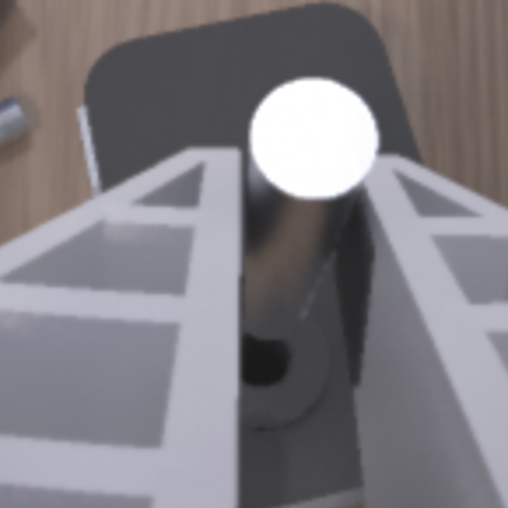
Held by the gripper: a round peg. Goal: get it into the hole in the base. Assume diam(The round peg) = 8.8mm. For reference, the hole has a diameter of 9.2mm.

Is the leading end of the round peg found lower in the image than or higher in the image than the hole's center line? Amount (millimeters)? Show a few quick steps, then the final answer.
Tip at (271, 305), hole at (260, 358)
Gap along the axis ≈ 35.5 mm
Pushed straight in, it lands at (258, 351)
Its miss has a component of 6.2 px toward the top of the picture
Scale that way ≈ 6.25 px/mm
Offset = 6.2 / 6.25 = 1.0 mm
So: 1.0 mm higher

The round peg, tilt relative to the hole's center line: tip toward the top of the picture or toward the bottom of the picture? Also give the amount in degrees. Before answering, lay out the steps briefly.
Tip at (271, 305)
50 mm back along its center line: (306, 170)
If it were straight, that would be at (305, 170)
The difference has a component of 0.1 px toward the top of the picture
At about 12.29 px/mm, that's 0.1 / 12.29 = 0.0 mm
Its rear end leans asin(0.0 / 50) = 0° that way
So: 0°

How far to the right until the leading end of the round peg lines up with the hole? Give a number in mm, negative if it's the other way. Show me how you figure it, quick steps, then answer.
Tip at (271, 305), hole at (260, 358)
Gap along the axis ≈ 35.5 mm
Pushed straight in, it lands at (258, 351)
Its miss has a component of 1.9 px to the left
Scale that way ≈ 6.44 px/mm
Offset = 1.9 / 6.44 = 0.3 mm
So: 0.3

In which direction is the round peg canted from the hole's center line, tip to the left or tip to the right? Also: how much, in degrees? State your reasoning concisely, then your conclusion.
Tip at (271, 305)
50 mm back along its center line: (306, 170)
If it were straight, that would be at (305, 170)
The difference has a component of 1.0 px to the right
At about 13.02 px/mm, that's 1.0 / 13.02 = 0.1 mm
Its rear end leans asin(0.1 / 50) = 0° that way
So: 0°
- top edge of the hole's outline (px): (260, 329)
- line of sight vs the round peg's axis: 12°
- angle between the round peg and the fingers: 42°
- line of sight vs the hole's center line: 9°
